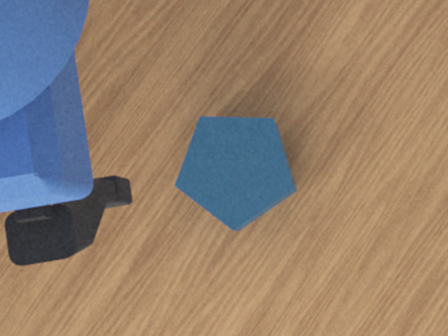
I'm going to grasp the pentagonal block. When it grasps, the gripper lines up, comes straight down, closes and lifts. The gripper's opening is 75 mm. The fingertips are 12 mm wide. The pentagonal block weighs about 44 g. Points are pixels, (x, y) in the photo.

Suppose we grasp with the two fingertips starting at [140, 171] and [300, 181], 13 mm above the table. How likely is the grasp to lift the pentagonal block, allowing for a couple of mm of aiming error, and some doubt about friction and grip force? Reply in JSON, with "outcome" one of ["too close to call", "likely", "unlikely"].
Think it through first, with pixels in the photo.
Way in: clear.
The fingers overlap it by 12 mm from their tips.
Width at the pads: 53 mm
Once gripped, the pads press on it head-on.
Weight: about 44 g
Center of mass: [238, 169], 4 mm horizontally from the middle of where it's gripped
The pads can hold that.
Answer: {"outcome": "likely"}
